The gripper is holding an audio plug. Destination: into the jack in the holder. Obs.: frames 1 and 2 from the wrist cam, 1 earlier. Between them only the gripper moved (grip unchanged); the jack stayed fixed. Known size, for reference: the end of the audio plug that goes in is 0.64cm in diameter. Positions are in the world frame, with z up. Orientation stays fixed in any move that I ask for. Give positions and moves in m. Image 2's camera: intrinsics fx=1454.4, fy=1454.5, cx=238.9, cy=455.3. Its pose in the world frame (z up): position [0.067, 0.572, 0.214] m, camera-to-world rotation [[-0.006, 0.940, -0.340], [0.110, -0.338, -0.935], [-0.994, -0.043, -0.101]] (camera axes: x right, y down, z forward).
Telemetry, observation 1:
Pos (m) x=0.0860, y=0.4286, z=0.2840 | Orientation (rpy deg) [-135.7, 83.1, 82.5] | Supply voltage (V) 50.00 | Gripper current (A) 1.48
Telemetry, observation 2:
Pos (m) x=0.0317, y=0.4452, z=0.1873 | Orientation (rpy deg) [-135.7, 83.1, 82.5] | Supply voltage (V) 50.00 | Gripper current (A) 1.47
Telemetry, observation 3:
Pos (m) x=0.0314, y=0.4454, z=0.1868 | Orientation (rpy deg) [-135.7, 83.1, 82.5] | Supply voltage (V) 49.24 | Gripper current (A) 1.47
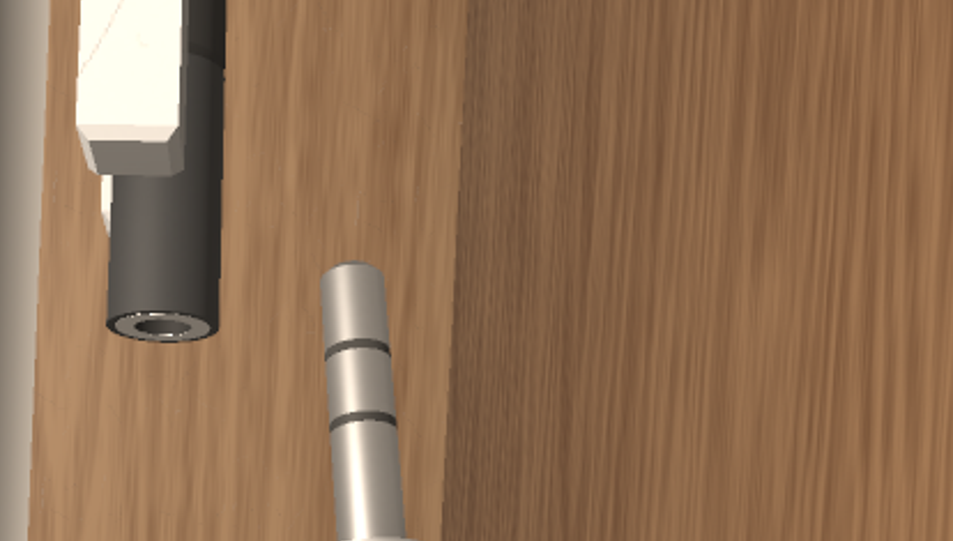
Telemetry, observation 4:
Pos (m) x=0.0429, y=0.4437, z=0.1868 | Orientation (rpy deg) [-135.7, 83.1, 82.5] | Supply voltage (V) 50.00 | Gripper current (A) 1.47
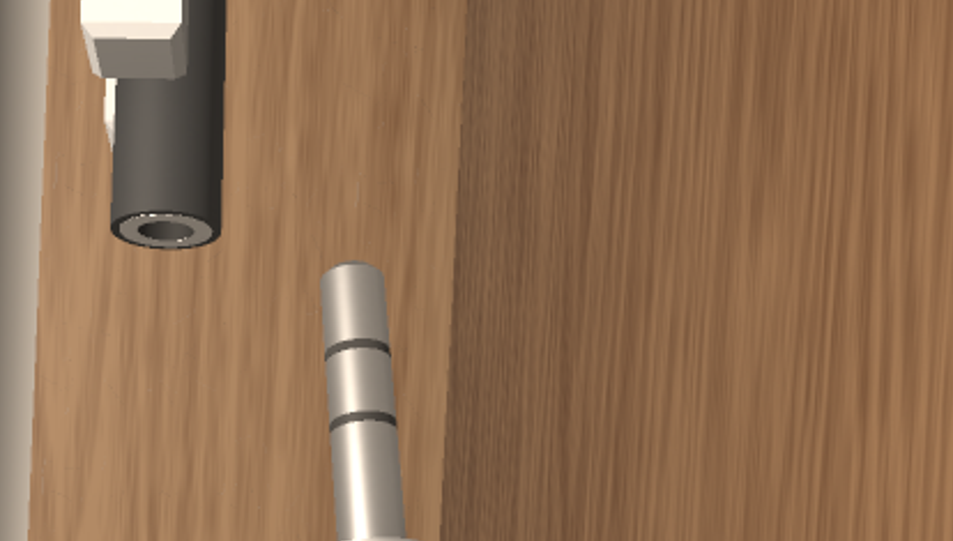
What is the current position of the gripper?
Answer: x=0.0429, y=0.4437, z=0.1868
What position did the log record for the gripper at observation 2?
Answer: x=0.0317, y=0.4452, z=0.1873
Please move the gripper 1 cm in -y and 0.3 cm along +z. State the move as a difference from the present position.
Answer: x=0.0000, y=-0.0100, z=0.0030
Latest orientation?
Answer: [-135.7, 83.1, 82.5]
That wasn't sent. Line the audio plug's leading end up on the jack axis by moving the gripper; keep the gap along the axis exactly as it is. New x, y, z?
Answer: x=0.0392, y=0.4191, z=0.2042
